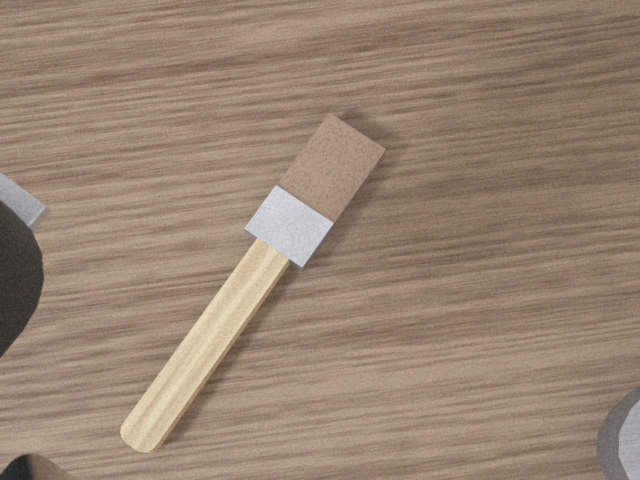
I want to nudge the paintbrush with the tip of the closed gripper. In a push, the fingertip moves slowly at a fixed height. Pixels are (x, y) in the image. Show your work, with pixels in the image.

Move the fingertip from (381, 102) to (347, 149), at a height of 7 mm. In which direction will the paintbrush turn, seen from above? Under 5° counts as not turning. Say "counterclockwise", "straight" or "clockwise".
Center of mass: (265, 262)
Looking along the push, its line passes 1 mm left of the center of mass.
That leaves almost no lever to turn it.
Answer: straight
